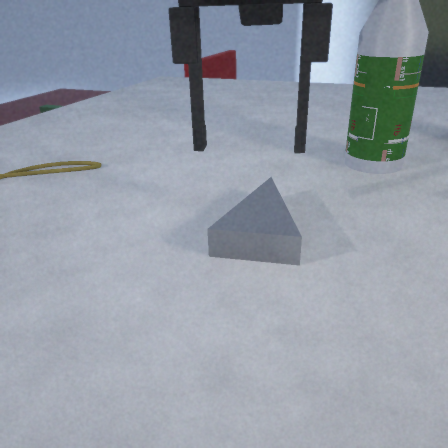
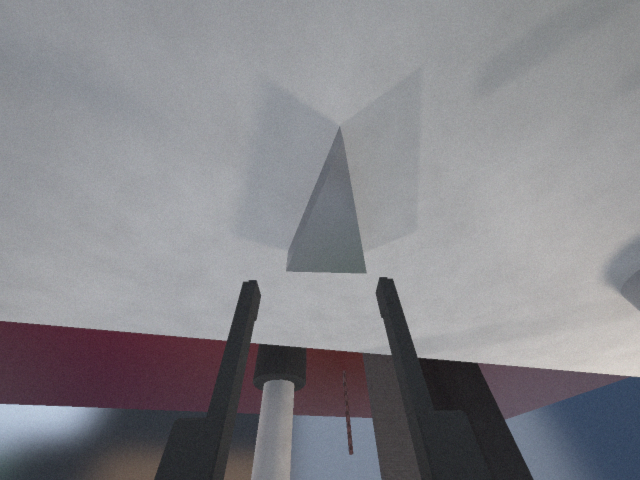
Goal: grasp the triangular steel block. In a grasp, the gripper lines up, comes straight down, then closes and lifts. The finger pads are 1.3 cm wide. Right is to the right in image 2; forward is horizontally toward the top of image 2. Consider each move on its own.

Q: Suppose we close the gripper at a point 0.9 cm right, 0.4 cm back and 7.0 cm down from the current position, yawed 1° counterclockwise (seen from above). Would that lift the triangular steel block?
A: Yes.

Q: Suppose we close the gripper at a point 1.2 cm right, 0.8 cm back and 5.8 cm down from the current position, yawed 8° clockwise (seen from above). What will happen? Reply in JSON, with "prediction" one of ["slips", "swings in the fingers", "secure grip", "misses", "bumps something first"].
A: {"prediction": "secure grip"}

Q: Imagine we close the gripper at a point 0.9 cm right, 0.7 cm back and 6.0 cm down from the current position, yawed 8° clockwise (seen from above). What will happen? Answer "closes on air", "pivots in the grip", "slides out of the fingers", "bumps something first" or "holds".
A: holds

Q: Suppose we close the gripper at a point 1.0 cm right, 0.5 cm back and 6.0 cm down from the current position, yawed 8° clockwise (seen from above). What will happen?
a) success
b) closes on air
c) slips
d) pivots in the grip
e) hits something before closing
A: a

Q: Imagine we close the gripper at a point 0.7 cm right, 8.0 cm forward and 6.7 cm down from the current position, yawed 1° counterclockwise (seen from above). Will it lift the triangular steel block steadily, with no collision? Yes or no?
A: No

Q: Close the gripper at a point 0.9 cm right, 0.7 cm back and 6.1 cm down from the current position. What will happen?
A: It's held firmly, and lifts cleanly.
